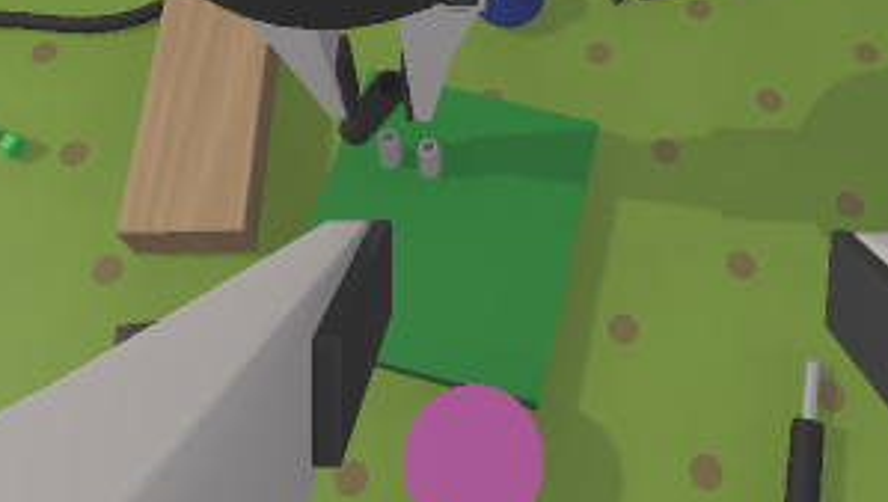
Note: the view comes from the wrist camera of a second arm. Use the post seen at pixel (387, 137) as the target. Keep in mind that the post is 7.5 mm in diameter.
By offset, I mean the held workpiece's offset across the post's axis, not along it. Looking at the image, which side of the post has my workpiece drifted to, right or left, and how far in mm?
Left, 9.8 mm
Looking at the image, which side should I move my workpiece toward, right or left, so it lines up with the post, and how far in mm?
Right, 9.8 mm
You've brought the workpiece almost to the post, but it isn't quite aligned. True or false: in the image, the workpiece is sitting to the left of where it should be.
True
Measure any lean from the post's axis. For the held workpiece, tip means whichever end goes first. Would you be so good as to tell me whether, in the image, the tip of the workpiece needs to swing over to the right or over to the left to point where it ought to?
It needs to swing 22° over to the right.
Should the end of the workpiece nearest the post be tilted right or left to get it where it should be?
right
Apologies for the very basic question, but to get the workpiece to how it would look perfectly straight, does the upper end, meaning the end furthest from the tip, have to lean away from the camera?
Yes
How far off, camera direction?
3.9 mm too far from the camera.
